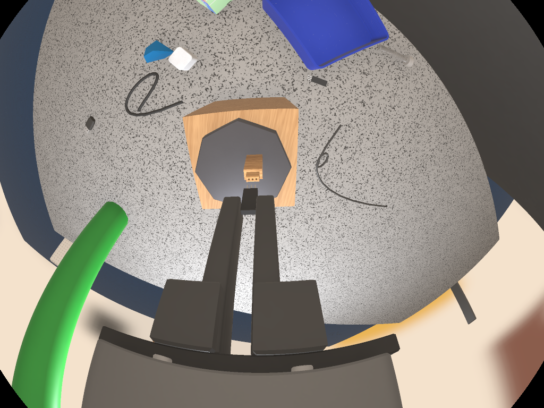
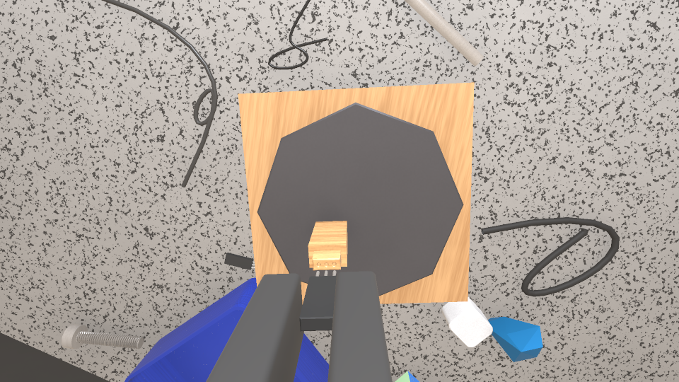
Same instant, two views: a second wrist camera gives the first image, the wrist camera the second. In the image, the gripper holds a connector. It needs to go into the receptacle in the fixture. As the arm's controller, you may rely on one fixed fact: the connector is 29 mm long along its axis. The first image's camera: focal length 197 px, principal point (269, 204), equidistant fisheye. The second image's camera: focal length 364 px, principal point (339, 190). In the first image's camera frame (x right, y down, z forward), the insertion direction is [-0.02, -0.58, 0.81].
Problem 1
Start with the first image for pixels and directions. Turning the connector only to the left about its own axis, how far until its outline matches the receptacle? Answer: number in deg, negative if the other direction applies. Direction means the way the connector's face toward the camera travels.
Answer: 0
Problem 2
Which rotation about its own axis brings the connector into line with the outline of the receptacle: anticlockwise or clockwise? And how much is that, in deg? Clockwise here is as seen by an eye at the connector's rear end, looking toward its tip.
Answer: 0°
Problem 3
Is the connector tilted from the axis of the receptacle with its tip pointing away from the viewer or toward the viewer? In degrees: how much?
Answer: 0°
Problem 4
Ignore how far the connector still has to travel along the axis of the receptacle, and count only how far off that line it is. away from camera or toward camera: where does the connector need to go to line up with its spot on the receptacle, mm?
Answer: toward camera, 0.7 mm
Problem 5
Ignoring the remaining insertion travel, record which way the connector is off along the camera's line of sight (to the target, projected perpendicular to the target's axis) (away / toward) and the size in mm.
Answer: Away, 0.7 mm
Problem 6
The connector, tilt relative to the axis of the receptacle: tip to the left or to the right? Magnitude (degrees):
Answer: 0°
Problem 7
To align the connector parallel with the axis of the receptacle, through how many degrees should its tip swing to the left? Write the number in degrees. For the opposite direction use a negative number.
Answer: 0
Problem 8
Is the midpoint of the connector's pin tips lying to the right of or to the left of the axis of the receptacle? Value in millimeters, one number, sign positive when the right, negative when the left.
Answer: -0.4
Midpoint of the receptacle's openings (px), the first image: (252, 179)
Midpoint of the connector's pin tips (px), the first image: (251, 185)
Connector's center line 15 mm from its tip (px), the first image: (250, 198)
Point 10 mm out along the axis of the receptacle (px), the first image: (251, 186)
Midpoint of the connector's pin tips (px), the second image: (326, 272)
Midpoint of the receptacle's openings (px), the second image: (326, 264)
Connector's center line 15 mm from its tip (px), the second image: (322, 295)
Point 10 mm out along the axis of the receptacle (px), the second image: (324, 278)
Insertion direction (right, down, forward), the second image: [0.03, -0.20, 0.98]
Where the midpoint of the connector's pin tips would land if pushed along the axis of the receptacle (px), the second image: (327, 262)
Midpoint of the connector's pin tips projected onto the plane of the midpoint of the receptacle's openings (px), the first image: (252, 180)
